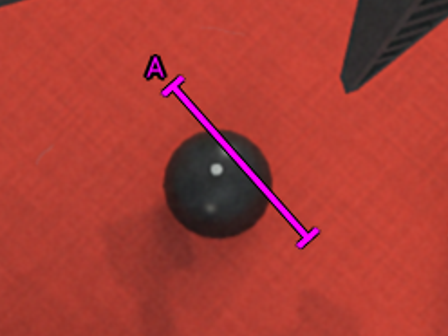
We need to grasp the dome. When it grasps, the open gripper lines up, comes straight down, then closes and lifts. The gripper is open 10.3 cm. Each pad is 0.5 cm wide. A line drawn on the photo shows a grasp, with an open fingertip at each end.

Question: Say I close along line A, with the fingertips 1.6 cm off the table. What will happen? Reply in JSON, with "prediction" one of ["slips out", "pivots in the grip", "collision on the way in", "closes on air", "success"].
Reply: {"prediction": "slips out"}
